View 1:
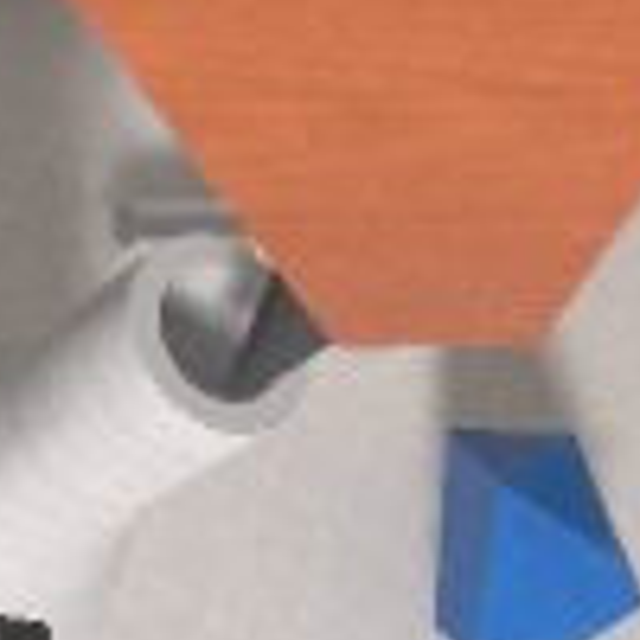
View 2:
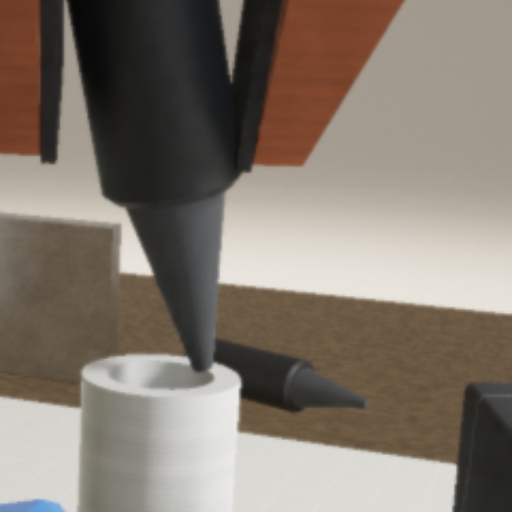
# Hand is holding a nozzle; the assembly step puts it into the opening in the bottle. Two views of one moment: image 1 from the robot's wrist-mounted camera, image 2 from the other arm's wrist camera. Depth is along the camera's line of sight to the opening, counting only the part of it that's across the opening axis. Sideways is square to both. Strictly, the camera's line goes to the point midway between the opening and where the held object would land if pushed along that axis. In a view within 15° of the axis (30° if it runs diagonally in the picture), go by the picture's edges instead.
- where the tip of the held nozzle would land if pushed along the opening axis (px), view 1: x=235, y=390
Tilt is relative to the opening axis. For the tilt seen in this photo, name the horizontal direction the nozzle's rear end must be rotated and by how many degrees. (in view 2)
Right, 12°
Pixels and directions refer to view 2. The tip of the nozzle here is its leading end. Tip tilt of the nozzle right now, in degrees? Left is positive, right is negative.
-12°
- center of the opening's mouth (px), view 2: x=160, y=374
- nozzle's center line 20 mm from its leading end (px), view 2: x=172, y=183
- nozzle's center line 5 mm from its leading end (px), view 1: x=271, y=349
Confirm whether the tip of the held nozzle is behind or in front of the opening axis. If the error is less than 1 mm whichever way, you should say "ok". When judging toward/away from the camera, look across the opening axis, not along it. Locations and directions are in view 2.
behind
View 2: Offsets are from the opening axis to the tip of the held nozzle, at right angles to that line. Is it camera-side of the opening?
No.
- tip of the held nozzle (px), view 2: x=202, y=368
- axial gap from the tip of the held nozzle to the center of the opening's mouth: 1 mm
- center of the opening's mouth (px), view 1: x=222, y=332
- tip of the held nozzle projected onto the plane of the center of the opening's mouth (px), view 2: x=202, y=373
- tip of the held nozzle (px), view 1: x=239, y=387
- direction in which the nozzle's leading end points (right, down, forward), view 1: [-0.54, 0.59, 0.60]
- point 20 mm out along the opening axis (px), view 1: x=384, y=227
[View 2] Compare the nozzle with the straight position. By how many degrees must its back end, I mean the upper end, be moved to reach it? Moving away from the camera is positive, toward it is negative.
+7°
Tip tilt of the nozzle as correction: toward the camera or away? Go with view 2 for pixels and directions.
As correction, the tip should be tilted 7° toward the camera.
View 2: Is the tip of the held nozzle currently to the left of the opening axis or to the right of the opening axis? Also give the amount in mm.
4 mm right
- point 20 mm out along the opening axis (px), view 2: x=170, y=182
